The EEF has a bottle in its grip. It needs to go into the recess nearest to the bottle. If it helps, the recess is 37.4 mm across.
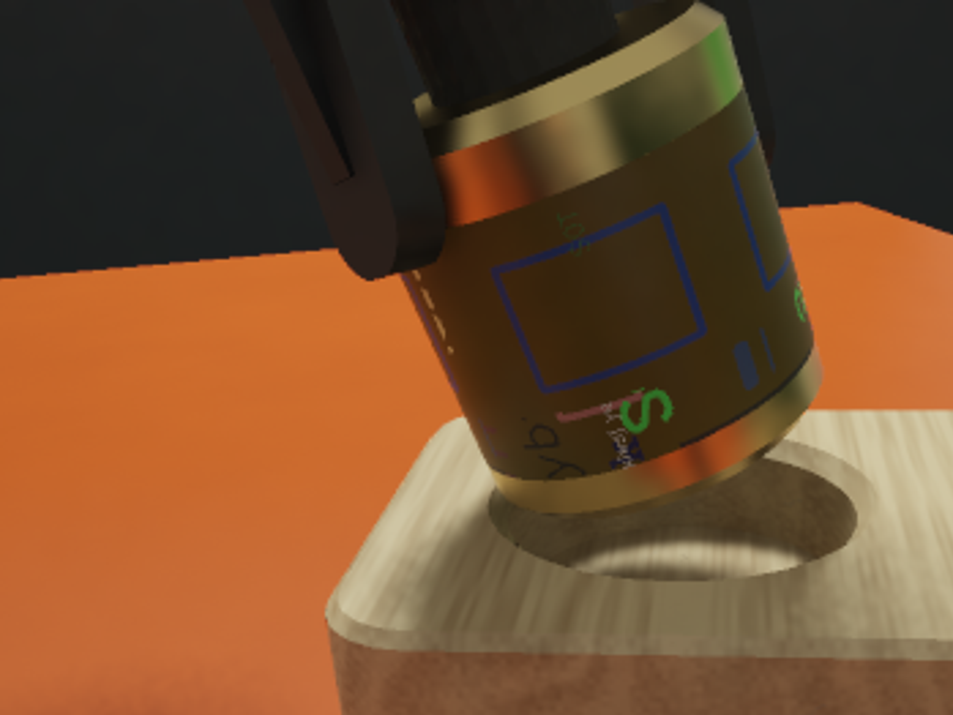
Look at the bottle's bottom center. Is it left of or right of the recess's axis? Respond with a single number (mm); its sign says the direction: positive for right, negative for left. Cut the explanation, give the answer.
-2.1
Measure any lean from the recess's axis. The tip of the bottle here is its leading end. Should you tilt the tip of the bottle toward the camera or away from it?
toward
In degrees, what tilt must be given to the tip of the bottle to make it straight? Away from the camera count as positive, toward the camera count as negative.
-4°
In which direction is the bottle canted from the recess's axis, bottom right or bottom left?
Right
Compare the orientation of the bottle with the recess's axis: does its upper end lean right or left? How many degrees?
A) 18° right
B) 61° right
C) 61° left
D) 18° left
D
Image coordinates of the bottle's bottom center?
(661, 436)
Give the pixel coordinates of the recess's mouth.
(681, 494)
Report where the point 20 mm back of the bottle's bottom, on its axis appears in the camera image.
(595, 257)
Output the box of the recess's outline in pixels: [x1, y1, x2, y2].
[507, 434, 858, 571]
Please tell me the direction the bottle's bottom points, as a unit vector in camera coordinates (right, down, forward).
[0.34, 0.79, 0.52]
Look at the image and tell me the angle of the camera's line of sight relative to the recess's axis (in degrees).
67
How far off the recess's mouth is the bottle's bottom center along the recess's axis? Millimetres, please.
5.8 mm
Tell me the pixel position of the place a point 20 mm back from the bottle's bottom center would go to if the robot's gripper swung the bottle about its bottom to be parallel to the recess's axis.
(659, 241)
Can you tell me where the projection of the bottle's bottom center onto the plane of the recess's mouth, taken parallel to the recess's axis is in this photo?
(662, 486)
